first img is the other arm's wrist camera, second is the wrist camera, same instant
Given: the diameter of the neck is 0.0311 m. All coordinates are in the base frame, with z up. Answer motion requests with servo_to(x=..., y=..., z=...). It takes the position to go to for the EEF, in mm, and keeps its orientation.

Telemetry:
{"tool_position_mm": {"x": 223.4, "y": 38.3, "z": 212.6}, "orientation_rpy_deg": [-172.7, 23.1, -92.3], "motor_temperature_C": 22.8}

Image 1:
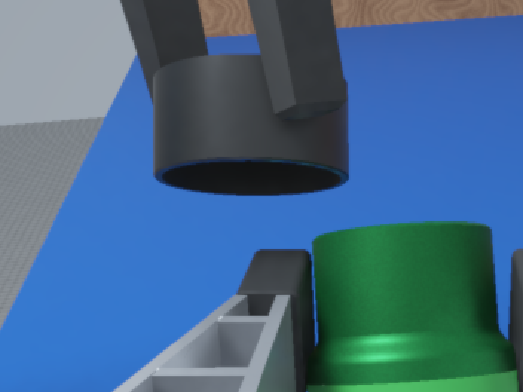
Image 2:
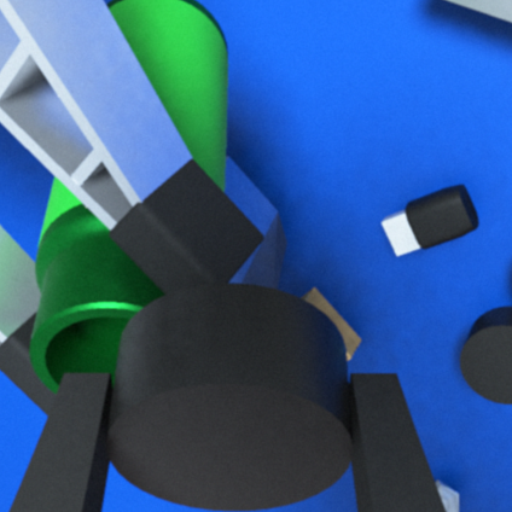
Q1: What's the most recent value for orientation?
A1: [-172.7, 23.1, -92.3]
